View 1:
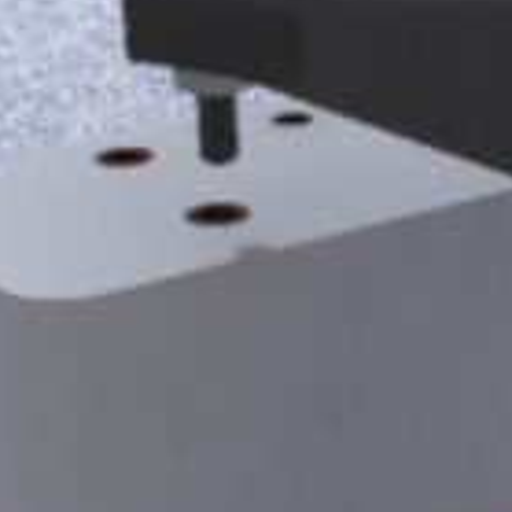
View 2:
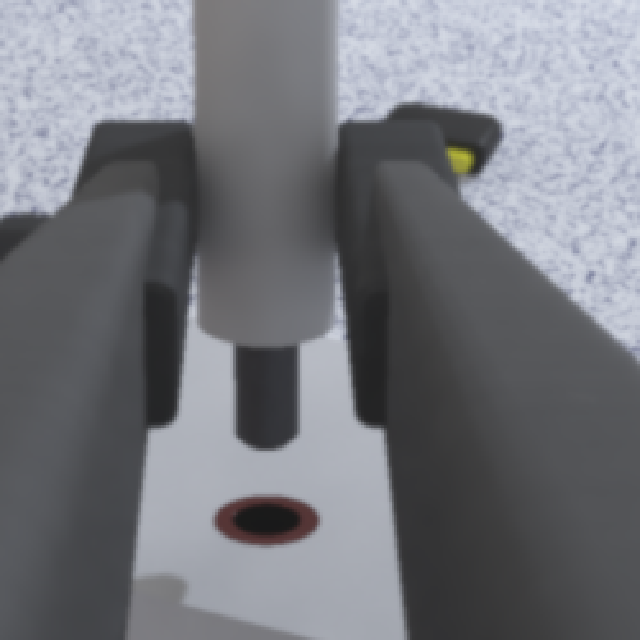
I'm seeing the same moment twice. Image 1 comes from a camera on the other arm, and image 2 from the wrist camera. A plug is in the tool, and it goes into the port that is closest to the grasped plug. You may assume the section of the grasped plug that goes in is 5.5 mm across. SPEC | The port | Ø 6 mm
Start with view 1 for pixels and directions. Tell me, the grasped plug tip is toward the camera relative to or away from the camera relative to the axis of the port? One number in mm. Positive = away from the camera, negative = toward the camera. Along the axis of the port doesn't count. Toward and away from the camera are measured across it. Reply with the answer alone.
-0.5

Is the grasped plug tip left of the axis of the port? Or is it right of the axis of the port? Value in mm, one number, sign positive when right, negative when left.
+0.7
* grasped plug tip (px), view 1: (219, 160)
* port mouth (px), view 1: (217, 214)
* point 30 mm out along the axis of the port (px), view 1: (206, 2)
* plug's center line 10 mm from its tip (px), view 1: (216, 90)
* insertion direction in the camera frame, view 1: [0.04, 0.98, 0.21]
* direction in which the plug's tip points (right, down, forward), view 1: [0.05, 0.98, 0.21]
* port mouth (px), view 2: (266, 520)
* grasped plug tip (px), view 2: (266, 441)
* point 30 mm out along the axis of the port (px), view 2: (266, 189)
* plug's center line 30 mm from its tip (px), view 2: (266, 98)
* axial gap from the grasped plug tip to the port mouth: 7.9 mm
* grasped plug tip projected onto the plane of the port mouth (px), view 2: (266, 524)
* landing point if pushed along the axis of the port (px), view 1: (222, 215)
